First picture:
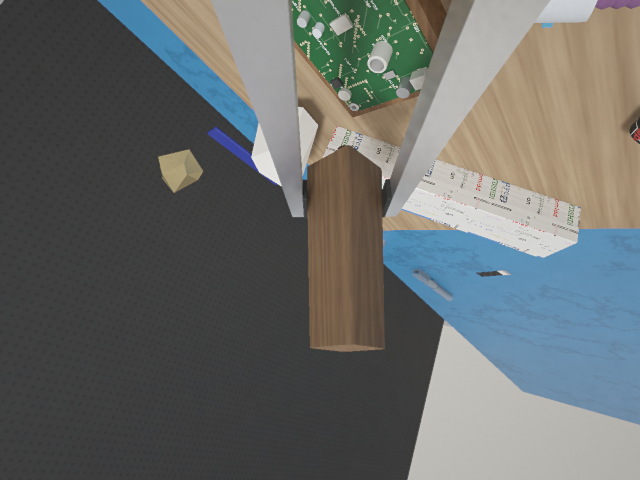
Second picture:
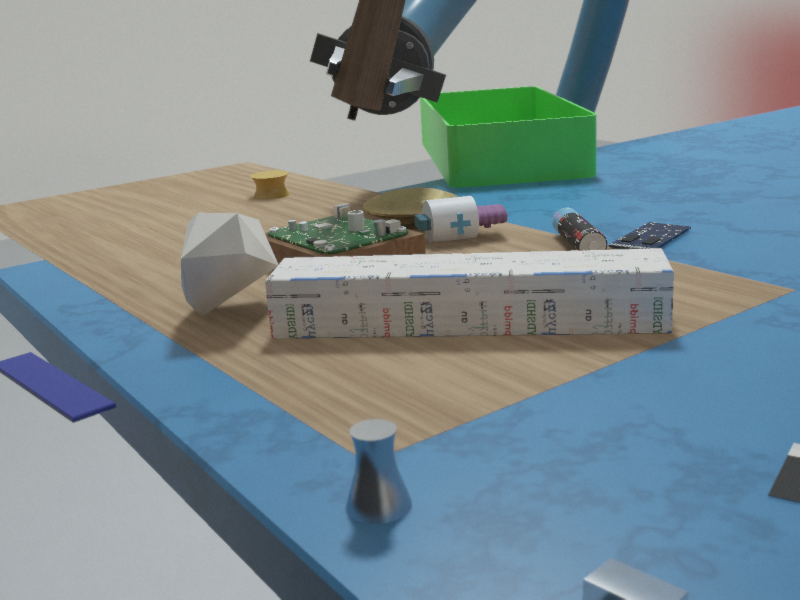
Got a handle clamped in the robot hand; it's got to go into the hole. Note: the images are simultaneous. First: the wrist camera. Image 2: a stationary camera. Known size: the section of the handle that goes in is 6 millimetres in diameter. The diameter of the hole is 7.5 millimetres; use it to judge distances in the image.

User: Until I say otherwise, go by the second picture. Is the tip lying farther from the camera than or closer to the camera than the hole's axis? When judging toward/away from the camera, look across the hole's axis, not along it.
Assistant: Farther
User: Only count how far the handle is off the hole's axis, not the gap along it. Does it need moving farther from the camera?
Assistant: No.
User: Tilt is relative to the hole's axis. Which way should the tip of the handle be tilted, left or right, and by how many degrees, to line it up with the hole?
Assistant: Right, 19 degrees
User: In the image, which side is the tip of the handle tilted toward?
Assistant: Left
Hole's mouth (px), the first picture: (376, 65)
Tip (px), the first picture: (344, 149)
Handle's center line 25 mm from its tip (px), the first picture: (344, 199)
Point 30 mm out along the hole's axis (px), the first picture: (358, 110)
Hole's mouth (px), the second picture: (355, 212)
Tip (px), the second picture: (351, 119)
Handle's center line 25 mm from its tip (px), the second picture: (361, 79)
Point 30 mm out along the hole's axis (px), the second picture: (351, 164)
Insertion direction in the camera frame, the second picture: [0.06, 0.95, 0.32]
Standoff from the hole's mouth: 57.0 mm
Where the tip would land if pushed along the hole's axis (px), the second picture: (358, 209)
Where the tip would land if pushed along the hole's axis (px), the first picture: (380, 56)
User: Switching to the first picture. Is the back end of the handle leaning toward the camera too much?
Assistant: Yes
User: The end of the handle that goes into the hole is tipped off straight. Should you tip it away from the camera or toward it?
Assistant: toward
